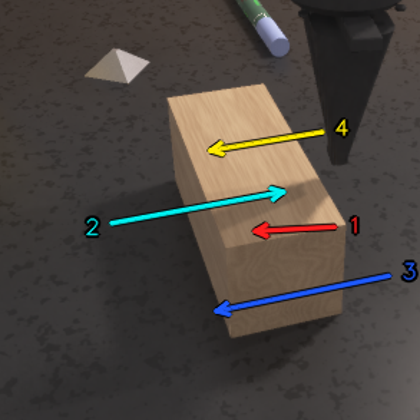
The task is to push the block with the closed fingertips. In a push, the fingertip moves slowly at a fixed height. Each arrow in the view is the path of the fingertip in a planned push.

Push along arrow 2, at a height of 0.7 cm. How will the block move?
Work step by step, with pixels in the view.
The push goes from [111, 223] to [283, 191].
In the view, it goes mostly right.
The center of mass is at [248, 199]. Projected to the push's height, it's at [250, 230].
The push's line passes above the center of mass.
Pushing right, above the center of mass, turns it clockwise.
Answer: It slides, and turns clockwise by about 45° (seen from above).
